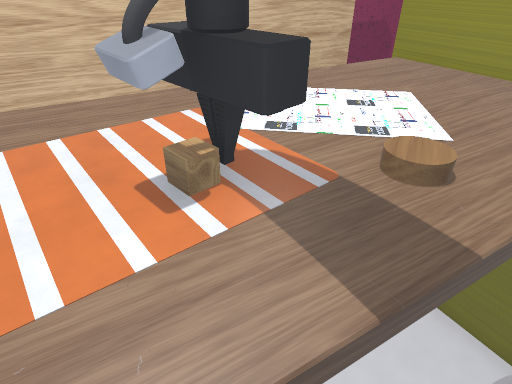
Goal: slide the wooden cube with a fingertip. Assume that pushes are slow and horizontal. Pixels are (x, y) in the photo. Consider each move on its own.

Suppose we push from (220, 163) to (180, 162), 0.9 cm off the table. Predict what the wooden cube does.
It slides, and turns counterclockwise by about 35° (seen from above).

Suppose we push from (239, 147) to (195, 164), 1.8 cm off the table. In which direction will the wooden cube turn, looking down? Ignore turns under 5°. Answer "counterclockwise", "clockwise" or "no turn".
no turn

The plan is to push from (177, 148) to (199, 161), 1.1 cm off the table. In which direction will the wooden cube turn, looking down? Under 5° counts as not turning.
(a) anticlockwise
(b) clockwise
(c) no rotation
b

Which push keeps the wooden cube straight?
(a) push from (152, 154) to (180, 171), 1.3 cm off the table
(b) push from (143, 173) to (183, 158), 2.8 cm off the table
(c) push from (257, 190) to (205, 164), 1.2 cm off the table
(b)

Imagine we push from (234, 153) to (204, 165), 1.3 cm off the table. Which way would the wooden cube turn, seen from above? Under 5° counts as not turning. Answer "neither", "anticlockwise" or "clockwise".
neither
